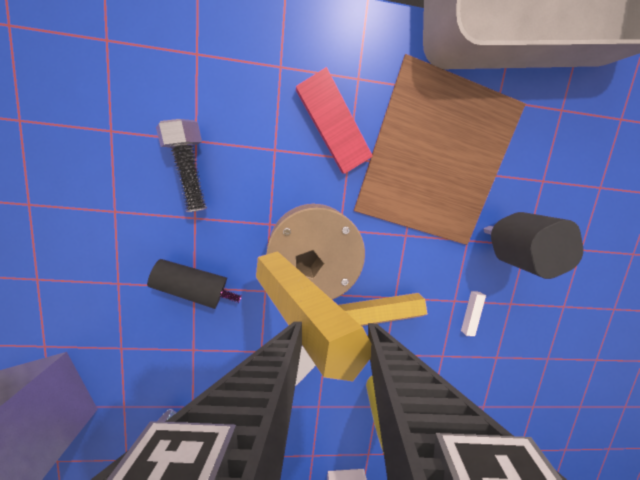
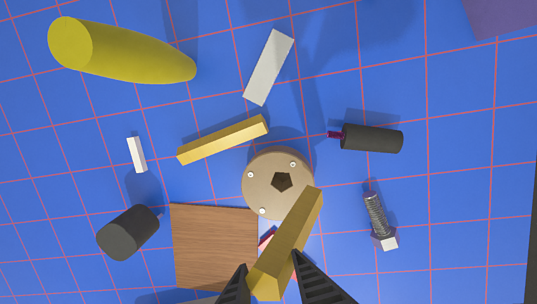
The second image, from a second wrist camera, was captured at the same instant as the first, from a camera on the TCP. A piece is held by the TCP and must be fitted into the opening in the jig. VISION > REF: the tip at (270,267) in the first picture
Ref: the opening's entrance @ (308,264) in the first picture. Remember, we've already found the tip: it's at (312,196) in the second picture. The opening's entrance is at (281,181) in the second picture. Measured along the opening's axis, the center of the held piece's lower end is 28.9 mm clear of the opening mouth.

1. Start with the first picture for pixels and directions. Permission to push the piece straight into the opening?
No. Swing the piece's back end 18° left, pivoting on its tip. Twist it 9° counterclockwise, as seen from its back end. Shift the piece 26.4 mm right and 9.5 mm away from the camera. Then guide it straight in.
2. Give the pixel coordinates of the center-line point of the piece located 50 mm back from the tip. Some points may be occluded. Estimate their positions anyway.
(298,298)
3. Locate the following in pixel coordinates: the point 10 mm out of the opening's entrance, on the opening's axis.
(309,268)
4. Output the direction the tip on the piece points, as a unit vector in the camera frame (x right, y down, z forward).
[-0.42, -0.23, 0.88]
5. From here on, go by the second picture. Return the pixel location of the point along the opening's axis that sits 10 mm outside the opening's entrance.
(281,185)
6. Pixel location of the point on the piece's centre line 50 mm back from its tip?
(293,228)
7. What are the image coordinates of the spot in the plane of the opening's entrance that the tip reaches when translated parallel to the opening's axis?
(310,183)
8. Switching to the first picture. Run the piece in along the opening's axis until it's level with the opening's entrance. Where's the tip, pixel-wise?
(272,254)
